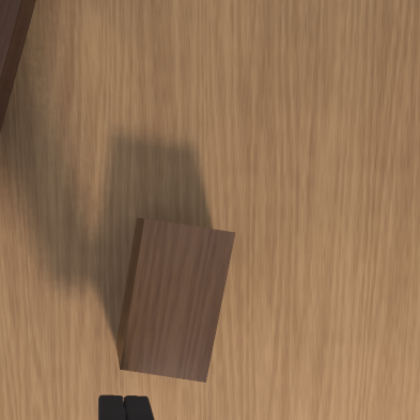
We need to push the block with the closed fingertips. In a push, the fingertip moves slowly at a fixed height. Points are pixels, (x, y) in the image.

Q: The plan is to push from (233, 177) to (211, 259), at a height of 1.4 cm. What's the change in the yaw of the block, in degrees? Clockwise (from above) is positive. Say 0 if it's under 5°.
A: 14

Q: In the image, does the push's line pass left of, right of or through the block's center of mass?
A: Right of it

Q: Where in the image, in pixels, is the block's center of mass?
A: (169, 294)

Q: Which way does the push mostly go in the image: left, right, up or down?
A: down
